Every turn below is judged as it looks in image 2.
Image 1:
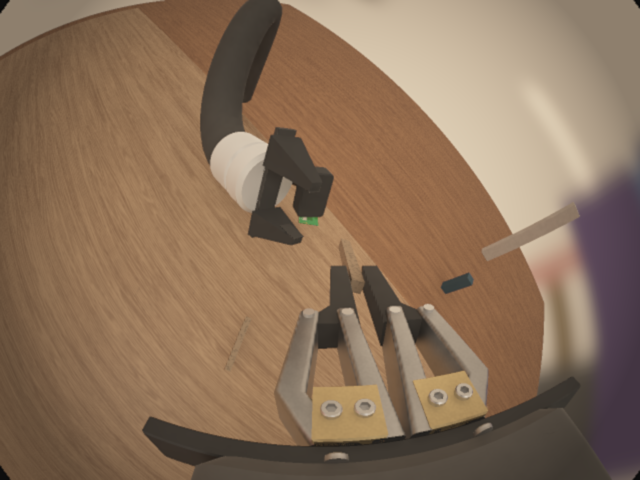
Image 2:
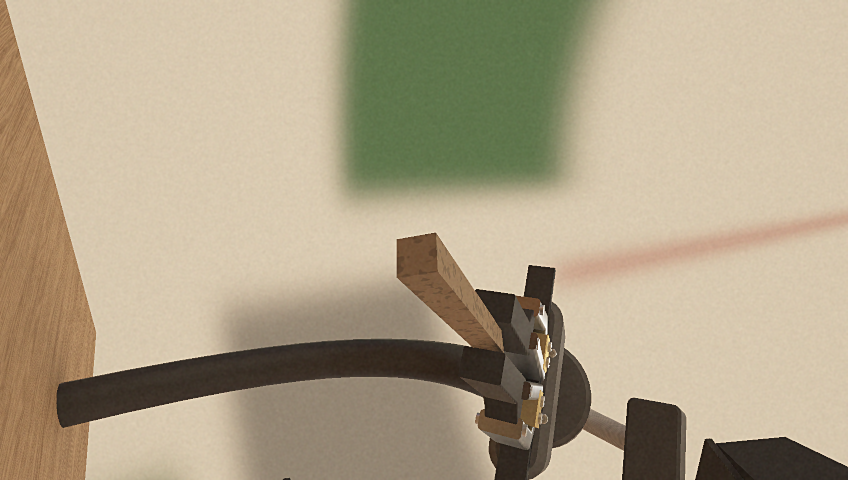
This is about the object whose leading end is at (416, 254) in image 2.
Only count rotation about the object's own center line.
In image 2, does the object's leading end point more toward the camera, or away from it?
toward
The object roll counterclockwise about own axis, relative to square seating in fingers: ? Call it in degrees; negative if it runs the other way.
16.1
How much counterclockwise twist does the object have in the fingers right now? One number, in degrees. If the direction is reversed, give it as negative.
16.1
